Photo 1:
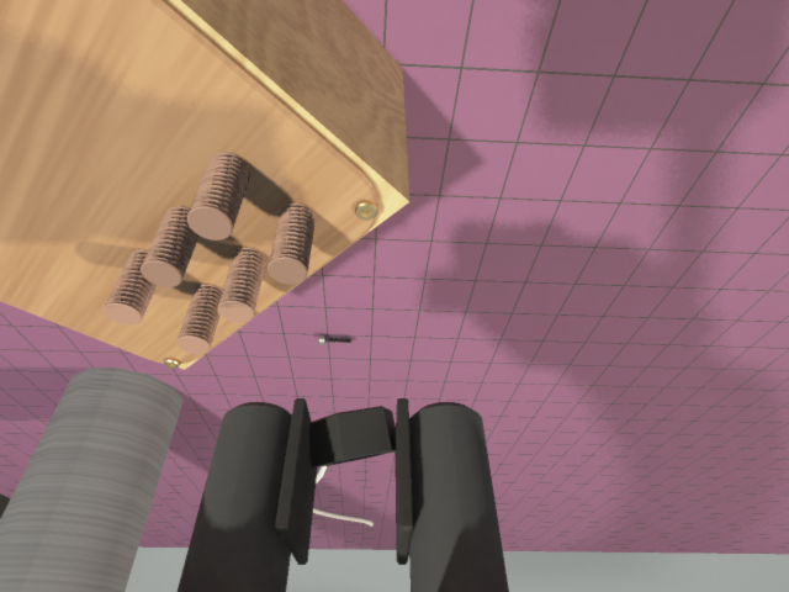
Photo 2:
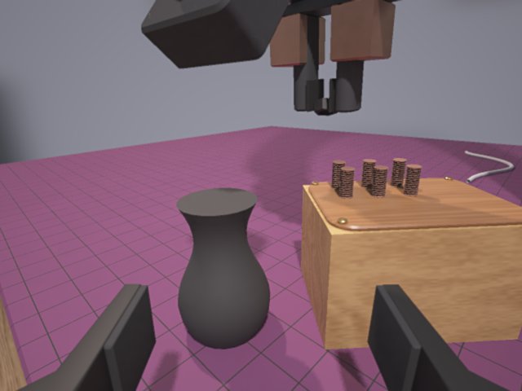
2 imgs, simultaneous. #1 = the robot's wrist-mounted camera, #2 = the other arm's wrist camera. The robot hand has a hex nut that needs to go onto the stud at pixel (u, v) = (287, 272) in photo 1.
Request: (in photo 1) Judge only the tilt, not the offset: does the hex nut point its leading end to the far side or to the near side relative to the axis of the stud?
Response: near side
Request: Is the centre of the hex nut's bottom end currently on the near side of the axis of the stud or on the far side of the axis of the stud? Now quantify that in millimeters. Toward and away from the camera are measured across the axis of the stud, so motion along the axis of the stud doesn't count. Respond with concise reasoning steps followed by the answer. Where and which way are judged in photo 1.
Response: Photo 1: leading end at (350, 416), stud at (287, 272)
Photo 2: leading end at (325, 112), stud at (339, 161)
Let g be the gap along the axis, d the offset away from photo 1's camera, and s the offset to the right in photo 1
s ≈ 14.1 mm
In photo 1 it looks 21.3 mm out along the axis: 0.74 g + 0.67 d - 0.07 s = 21.3
In photo 2 it looks 29.5 mm out along the axis: 0.98 g + 0.18 d + 0.13 s = 29.5
Solving: g = 27.8 mm, d = 2.6 mm
Final answer: 2.6 mm to the far side
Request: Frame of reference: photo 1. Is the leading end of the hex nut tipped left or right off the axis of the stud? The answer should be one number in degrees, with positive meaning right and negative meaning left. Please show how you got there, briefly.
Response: Leading end at (350, 416)
10 mm back along its center line: (361, 479)
If it were straight, that would be at (347, 477)
The difference has a component of 16.1 px right
At about 6.45 px/mm, that's 16.1 / 6.45 = 2.5 mm
Its rear end leans asin(2.5 / 10) = 14° that way, so its leading end points left
Final answer: -14
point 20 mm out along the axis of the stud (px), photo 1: (271, 359)
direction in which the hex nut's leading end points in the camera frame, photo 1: [-0.19, -0.92, 0.34]
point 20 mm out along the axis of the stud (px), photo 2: (341, 127)
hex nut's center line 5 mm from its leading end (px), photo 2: (326, 104)
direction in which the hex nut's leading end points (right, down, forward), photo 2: [-0.04, 1.00, -0.04]
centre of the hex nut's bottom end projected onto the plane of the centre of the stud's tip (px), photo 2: (323, 157)
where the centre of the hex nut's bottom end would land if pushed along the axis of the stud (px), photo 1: (357, 288)
